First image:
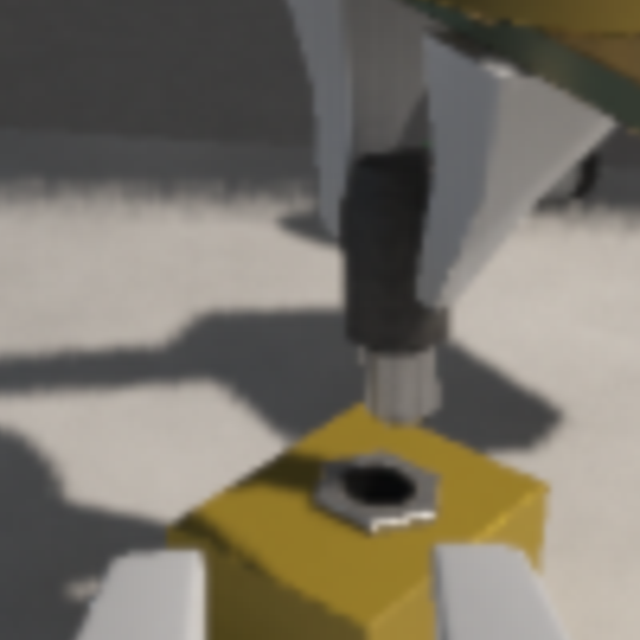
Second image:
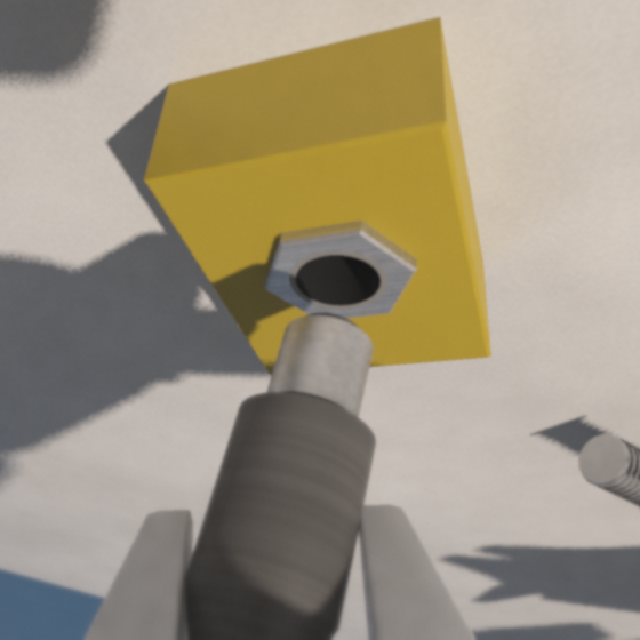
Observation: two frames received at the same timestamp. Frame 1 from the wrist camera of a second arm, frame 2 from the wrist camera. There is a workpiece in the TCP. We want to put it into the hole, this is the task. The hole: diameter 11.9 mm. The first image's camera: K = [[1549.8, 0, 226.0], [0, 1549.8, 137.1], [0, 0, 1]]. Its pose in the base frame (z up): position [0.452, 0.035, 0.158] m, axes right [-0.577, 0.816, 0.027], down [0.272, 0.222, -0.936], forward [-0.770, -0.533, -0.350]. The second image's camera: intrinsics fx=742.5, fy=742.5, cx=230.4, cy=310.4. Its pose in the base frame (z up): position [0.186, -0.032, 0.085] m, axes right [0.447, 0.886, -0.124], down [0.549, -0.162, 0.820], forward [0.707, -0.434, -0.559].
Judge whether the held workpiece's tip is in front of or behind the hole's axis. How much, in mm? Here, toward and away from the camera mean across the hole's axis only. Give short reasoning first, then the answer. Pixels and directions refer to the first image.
The first image: tip at [401, 416], hole at [378, 485]
The second image: tip at [331, 330], hole at [337, 281]
Let g be the gap along the axis, d the offset away from the first image's camera, and s the offset to the right in the first image
s ≈ 2.9 mm
In the first image it looks 11.0 mm out along the axis: 0.84 g + 0.54 d = 11.0
In the second image it looks 6.3 mm out along the axis: 0.8 g - 0.39 d - 0.46 s = 6.3
Solving: g = 11.1 mm, d = 3.1 mm
Final answer: Behind, 3.1 mm

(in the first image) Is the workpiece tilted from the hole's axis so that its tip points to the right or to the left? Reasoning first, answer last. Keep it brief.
Tip at [401, 416]
30 mm back along its center line: [393, 232]
If it were straight, that would be at [415, 241]
The difference has a component of 22.0 px to the left
At about 6.64 px/mm, that's 22.0 / 6.64 = 3.3 mm
Its tail end leans asin(3.3 / 30) = 6° that way, so its tip points to the right
Final answer: Right

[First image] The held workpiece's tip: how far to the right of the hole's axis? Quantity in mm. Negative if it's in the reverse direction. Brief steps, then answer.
Tip at [401, 416], hole at [378, 485]
Gap along the axis ≈ 11.1 mm
Pushed straight in, it lands at [397, 476]
Its miss has a component of 18.2 px to the right
Scale that way ≈ 6.34 px/mm
Offset = 18.2 / 6.34 = 2.9 mm
Final answer: 2.9

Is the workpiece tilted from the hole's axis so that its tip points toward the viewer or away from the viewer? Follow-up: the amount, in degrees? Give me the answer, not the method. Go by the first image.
Toward, 7°
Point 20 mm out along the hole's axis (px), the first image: [386, 374]
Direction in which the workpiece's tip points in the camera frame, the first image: [0.07, 0.97, 0.22]
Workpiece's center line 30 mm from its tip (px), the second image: [271, 562]
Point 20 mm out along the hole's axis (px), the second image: [330, 408]
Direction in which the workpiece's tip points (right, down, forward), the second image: [0.28, -0.80, 0.52]
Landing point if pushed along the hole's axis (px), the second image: [335, 262]
